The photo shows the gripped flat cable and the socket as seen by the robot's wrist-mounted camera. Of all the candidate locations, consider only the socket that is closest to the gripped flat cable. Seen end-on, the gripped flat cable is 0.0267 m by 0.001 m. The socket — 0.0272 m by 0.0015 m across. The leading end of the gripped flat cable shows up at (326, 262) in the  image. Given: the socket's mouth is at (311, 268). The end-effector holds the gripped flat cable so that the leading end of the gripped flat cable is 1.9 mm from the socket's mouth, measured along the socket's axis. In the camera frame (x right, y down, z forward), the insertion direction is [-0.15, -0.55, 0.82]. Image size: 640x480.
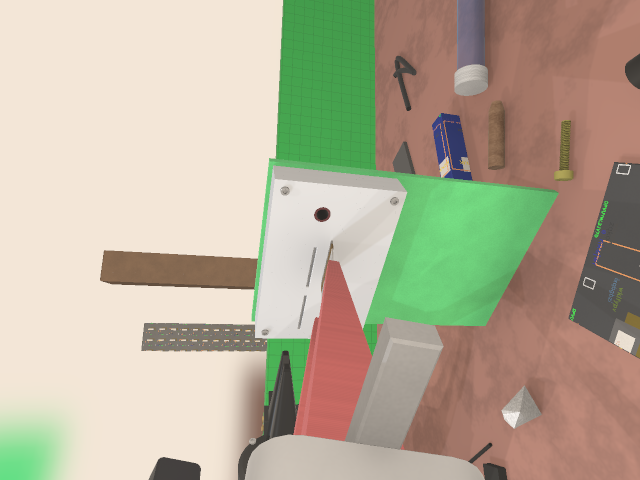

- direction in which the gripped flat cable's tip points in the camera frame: [0.00, -0.42, 0.91]
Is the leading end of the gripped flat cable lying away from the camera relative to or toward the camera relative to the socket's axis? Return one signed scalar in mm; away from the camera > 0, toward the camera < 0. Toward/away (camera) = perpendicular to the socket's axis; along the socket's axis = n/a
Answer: -2.8
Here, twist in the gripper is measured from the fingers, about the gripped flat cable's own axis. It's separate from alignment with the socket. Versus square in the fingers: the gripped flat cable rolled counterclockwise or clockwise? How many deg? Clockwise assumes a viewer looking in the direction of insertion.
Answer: 0°
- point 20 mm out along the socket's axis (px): (316, 291)
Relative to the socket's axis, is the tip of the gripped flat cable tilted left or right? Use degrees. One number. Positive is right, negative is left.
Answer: 7
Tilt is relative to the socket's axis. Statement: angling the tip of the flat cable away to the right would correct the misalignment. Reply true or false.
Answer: false
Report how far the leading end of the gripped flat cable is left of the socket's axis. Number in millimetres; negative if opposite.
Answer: -8.9
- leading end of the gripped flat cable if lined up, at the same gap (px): (311, 270)
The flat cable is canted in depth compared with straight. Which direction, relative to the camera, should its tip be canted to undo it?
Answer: Toward the camera
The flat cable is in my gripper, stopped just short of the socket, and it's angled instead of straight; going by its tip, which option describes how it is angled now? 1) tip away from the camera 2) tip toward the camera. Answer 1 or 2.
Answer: 1
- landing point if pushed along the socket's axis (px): (326, 260)
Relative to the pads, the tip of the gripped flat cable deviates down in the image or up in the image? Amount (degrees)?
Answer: Unclear from this view: probably between 4° up and 27° down. A closer look or another angle would help.
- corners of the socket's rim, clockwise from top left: (314, 247), (316, 247), (308, 286), (306, 286)
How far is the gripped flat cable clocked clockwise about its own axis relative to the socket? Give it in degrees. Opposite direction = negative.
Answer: 2
